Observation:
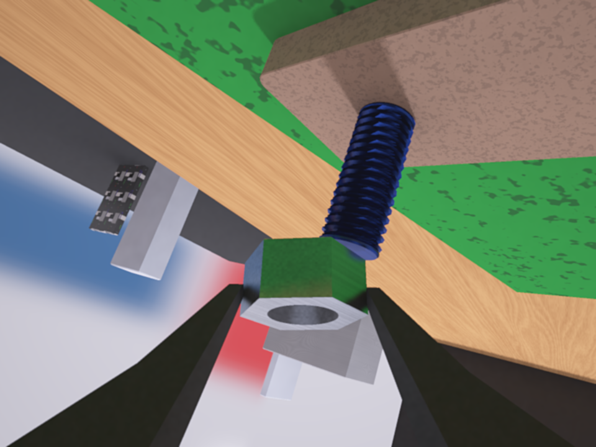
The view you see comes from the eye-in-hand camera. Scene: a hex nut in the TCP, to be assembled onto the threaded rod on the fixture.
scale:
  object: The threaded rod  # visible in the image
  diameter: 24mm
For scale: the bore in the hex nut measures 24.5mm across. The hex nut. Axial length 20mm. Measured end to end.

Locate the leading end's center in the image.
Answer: [304, 260]
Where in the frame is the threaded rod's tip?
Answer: [348, 249]
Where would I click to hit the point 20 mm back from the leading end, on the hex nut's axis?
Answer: [302, 314]
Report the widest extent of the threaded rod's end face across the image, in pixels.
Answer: 59 px
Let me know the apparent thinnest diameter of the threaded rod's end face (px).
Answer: 15 px
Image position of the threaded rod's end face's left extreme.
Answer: [320, 241]
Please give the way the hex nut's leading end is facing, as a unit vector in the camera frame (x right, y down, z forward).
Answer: [0.03, -0.88, 0.47]
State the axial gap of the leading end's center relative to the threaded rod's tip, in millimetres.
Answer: 9.1 mm
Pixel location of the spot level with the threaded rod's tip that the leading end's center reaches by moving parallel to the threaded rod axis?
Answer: [311, 237]
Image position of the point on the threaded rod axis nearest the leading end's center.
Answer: [341, 273]
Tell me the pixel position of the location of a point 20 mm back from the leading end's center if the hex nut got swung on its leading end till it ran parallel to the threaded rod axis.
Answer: [287, 313]
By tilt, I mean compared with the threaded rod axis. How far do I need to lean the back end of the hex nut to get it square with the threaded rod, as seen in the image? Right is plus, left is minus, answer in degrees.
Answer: -16°
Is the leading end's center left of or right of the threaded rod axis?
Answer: Left
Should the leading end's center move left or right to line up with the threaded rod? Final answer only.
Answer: Right
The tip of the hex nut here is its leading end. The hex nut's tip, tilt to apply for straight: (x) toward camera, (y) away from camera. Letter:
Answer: x
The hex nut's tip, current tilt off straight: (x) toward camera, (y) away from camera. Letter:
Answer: y
